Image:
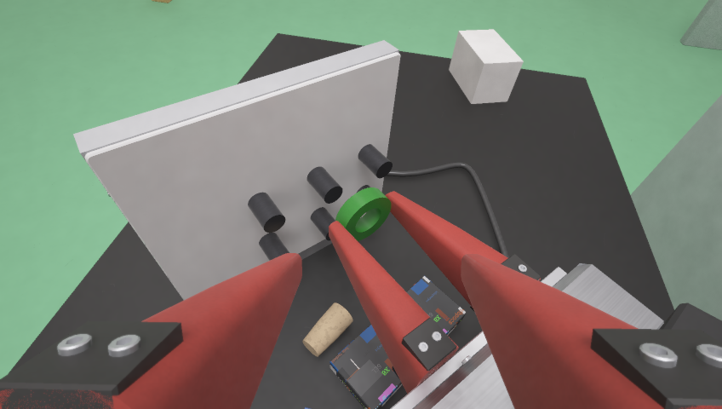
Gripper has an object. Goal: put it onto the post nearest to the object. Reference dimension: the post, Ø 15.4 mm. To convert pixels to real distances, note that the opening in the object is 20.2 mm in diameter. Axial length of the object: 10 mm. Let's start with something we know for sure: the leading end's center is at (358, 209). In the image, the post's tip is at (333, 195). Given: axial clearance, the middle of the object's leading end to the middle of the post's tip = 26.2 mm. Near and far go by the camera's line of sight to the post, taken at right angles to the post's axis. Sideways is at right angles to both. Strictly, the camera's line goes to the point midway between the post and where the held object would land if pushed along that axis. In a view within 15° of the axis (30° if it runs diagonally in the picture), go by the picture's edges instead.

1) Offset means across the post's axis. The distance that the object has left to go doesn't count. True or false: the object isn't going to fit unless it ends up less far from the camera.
False
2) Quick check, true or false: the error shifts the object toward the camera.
True
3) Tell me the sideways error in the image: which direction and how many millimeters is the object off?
Right, 5.8 mm
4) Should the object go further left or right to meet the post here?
left
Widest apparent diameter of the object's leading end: 57 px
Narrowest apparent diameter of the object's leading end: 28 px
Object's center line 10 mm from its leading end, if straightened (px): (368, 220)
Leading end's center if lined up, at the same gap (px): (355, 219)
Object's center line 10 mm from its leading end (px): (368, 220)
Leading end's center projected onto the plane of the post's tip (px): (336, 185)
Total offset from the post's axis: 8.8 mm
